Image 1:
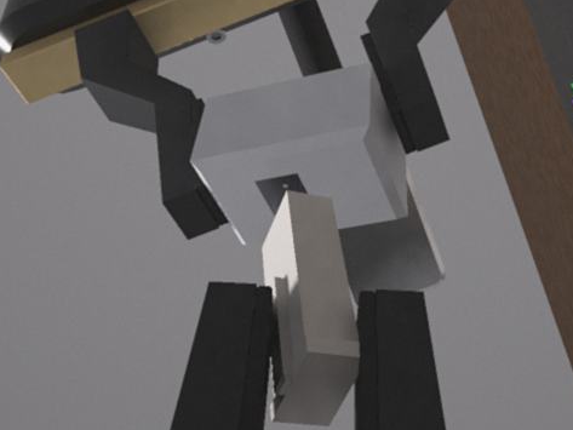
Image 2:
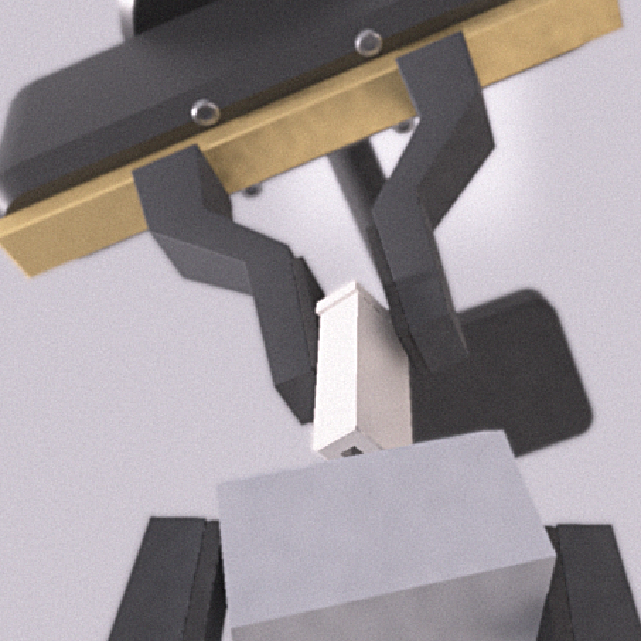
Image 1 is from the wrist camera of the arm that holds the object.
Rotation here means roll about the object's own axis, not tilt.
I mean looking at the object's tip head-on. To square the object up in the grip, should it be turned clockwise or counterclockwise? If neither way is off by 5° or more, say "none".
clockwise
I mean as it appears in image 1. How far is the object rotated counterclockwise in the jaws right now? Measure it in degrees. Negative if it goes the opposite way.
-18
